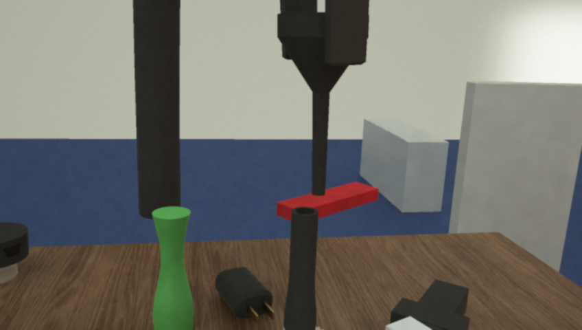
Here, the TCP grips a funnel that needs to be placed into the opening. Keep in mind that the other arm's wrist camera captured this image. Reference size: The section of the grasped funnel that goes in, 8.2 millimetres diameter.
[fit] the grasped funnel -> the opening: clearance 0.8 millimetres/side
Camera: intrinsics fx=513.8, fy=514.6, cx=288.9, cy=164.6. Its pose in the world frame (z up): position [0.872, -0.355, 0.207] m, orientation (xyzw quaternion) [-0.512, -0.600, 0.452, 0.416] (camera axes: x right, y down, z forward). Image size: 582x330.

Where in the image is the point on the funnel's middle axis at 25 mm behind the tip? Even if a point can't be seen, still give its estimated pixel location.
[319, 144]
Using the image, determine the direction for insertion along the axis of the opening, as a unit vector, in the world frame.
[0.00, 0.00, -1.00]
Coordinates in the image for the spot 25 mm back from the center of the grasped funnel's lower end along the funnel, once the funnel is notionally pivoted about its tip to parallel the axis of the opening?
[321, 144]
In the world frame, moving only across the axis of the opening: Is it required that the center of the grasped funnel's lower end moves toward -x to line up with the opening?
Yes
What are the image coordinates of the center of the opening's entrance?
[305, 211]
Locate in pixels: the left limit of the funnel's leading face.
[311, 193]
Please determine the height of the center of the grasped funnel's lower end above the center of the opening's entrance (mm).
10.1
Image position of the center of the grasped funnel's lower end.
[318, 194]
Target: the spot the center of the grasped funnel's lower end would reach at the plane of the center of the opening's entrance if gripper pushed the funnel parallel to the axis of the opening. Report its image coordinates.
[317, 213]
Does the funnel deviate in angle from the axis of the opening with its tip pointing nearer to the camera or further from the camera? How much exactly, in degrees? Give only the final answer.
1 degree nearer
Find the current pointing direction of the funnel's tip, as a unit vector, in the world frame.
[0.02, 0.03, -1.00]
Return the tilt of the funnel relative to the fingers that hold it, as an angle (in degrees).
3
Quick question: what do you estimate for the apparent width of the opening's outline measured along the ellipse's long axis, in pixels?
20
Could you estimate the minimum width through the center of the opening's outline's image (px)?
6
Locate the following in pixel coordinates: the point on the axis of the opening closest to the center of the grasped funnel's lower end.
[305, 191]
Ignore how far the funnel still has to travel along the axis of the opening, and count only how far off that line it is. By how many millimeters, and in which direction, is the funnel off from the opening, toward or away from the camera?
2.7 mm toward the camera
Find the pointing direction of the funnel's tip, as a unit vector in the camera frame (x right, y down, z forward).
[-0.01, 0.97, 0.23]
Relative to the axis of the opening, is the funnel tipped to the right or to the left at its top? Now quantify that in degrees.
1 degree left
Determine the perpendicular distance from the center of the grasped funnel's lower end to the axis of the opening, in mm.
6.9
